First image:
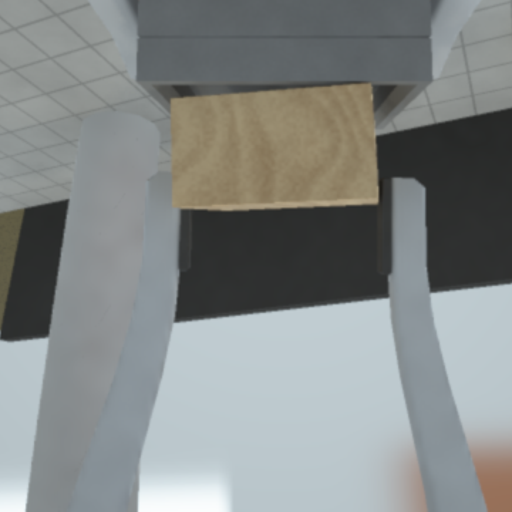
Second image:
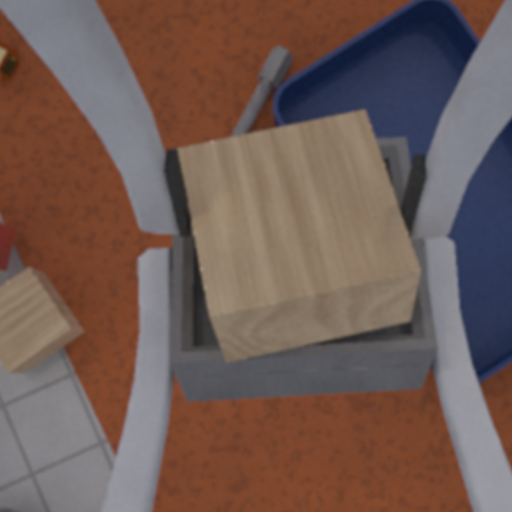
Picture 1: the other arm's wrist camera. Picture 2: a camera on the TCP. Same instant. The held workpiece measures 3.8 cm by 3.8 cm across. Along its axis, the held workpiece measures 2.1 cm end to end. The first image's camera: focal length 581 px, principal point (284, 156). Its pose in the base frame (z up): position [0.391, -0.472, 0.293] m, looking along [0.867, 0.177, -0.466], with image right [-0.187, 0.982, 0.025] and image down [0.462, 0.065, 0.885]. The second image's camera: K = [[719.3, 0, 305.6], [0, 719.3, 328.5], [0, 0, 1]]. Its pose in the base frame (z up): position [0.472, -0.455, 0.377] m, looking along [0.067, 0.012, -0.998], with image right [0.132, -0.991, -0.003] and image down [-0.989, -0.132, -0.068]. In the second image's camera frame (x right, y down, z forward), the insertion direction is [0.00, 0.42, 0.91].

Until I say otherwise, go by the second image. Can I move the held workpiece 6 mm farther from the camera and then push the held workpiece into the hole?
Not yet. Tilt the held workpiece's back end 2° right, pivoting on its leading end. Roll it 10° clockwise, as seen from its back end. Then make that move, and slide it straight in.

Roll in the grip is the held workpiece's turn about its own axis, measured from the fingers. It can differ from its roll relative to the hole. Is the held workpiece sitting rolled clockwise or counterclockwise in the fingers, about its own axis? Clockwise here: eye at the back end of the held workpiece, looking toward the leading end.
Counterclockwise
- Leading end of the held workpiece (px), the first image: (284, 109)
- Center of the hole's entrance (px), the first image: (284, 110)
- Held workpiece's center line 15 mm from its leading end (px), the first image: (287, 178)
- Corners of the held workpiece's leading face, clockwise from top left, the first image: (170, 98), (371, 82), (374, 118), (223, 128)
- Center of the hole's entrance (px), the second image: (297, 241)
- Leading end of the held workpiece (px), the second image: (298, 262)
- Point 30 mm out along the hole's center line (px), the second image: (295, 151)
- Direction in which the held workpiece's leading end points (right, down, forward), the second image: [0.04, 0.42, 0.90]
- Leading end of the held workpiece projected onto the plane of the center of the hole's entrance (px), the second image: (298, 265)
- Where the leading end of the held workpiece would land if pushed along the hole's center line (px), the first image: (284, 104)

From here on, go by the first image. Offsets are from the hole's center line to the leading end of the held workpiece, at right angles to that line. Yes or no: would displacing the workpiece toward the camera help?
No

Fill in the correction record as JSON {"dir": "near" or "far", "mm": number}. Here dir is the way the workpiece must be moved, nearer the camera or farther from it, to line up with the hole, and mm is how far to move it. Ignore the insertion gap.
{"dir": "far", "mm": 6}

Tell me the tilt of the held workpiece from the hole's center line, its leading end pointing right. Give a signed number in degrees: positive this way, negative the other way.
-2

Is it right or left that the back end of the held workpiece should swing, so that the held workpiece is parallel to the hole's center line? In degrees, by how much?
2° left
